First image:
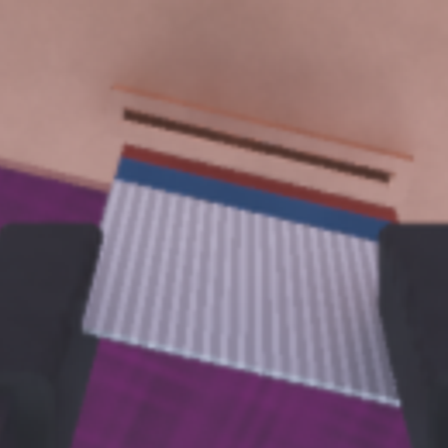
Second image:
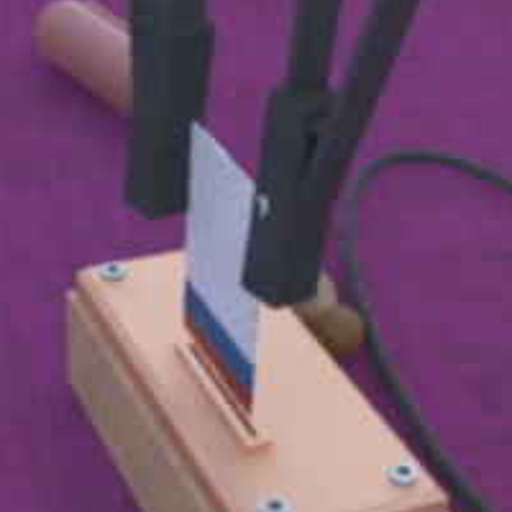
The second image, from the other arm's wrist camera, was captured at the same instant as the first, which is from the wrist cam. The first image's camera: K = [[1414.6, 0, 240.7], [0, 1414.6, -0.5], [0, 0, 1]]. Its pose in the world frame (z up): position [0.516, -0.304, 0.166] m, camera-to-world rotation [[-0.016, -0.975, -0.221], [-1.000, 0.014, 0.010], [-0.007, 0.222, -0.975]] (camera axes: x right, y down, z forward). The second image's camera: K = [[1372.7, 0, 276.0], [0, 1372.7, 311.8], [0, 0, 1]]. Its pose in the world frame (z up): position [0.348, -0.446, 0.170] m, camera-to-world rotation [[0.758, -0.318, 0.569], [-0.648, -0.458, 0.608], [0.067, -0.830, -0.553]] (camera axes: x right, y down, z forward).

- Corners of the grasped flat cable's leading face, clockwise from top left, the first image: (128, 144), (391, 207), (389, 213), (126, 150)
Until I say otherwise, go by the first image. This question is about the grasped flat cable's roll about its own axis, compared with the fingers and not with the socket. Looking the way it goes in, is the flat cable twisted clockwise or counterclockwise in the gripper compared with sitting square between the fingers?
It's twisted clockwise in the gripper.
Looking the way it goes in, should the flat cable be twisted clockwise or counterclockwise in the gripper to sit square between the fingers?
It should be twisted counterclockwise in the gripper.
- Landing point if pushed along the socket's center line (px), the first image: (259, 162)
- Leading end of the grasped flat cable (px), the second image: (215, 367)
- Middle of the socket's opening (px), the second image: (221, 387)
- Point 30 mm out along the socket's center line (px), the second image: (230, 235)
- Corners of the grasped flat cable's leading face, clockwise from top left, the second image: (183, 325), (187, 325), (250, 413), (246, 414)
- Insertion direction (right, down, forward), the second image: [-0.07, 0.83, 0.55]
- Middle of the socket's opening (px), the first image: (258, 147)
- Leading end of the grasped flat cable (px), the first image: (259, 179)
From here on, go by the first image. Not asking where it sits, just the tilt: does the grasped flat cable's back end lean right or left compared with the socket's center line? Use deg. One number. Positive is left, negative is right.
0
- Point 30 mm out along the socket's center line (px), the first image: (260, 268)
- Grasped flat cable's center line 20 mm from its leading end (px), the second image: (221, 266)
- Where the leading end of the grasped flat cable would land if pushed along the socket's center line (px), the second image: (214, 391)
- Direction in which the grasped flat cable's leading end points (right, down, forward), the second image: [-0.07, 0.83, 0.55]
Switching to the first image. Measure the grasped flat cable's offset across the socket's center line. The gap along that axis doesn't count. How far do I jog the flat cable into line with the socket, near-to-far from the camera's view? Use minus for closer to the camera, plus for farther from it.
-1.6 mm
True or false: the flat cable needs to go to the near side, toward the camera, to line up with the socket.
True
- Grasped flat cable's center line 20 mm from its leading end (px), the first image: (260, 260)
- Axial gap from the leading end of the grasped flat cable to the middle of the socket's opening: 4.9 mm
